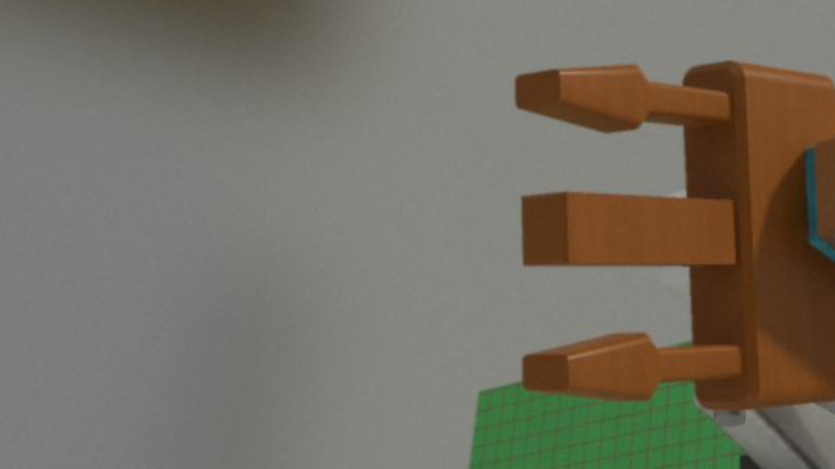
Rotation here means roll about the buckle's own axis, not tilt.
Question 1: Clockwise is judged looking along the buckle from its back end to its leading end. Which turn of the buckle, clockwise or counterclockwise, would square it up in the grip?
clockwise

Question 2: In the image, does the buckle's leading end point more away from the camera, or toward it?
toward

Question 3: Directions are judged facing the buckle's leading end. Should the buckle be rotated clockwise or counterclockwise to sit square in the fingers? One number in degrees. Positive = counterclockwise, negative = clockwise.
12

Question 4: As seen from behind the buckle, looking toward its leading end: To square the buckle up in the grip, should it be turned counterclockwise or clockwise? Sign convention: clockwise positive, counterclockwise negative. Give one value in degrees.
12

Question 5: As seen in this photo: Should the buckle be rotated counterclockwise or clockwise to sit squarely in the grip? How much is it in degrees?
counterclockwise, 12°
